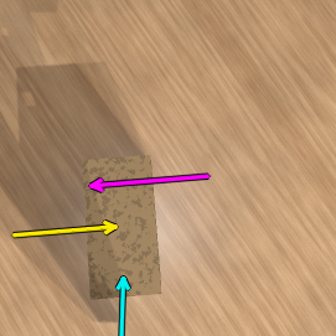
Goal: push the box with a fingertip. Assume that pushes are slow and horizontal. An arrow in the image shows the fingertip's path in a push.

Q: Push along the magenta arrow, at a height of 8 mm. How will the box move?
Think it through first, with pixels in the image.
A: The push goes from (207, 176) to (91, 185).
In the image, it goes mostly left.
The center of mass is at (124, 226).
The push's line passes above the center of mass.
Pushing left, above the center of mass, turns it counterclockwise.
Answer: It slides, and turns counterclockwise by about 55° (seen from above).
